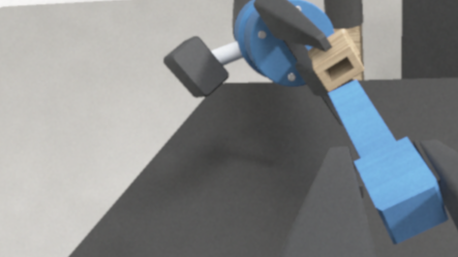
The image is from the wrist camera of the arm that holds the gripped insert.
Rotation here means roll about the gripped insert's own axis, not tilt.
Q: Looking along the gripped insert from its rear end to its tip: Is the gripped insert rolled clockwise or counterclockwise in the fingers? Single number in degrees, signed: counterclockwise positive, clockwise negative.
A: +19.1
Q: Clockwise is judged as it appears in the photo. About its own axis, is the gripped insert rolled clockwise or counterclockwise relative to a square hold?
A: Counterclockwise
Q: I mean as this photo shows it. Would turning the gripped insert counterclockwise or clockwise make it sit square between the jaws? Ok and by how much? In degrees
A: Clockwise, 19.1°
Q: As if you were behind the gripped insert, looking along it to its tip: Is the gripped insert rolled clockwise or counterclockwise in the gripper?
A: Counterclockwise
